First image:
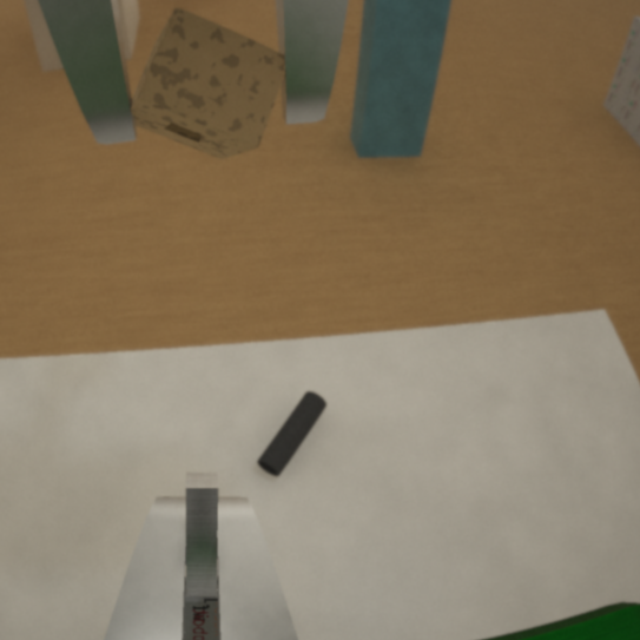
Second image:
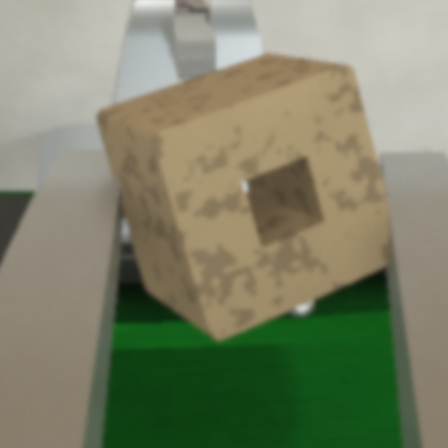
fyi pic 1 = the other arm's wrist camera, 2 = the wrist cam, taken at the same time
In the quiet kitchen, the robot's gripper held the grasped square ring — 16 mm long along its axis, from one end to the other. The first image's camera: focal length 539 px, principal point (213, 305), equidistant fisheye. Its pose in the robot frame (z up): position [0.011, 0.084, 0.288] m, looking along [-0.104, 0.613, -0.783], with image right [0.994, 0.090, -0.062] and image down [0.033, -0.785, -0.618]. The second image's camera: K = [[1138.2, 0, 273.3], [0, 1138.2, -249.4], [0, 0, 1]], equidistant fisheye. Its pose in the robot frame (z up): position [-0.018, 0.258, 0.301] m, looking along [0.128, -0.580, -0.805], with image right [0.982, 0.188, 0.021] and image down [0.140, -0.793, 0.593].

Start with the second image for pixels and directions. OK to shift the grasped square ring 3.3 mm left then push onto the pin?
Not yet. That move goes the wrong way. Swing the grasped square ring's rear end 19° left and 5° toward the bottom of the picture, pivoting on its leading end. Twist it 14° clockwise, as seen from its rear end. Move the grasped square ring 3.3 mm right. Then guide it straight on.

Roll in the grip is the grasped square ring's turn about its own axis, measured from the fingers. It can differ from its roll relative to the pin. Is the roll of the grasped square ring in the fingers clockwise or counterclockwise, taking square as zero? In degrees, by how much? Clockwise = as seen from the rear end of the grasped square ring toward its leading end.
16° counterclockwise
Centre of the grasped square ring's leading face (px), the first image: (185, 133)
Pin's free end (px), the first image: (202, 479)
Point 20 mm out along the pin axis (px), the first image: (202, 380)
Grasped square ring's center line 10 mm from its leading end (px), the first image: (205, 80)
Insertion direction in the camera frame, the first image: [-0.01, 0.98, 0.18]
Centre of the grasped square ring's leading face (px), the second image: (210, 172)
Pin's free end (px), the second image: (197, 59)
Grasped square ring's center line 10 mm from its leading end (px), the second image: (254, 189)
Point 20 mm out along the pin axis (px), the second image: (208, 87)
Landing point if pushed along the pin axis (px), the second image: (175, 58)
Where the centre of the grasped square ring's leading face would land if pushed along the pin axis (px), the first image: (184, 479)

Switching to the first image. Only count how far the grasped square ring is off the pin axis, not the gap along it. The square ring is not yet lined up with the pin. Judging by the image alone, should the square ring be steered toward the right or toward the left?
Toward the right
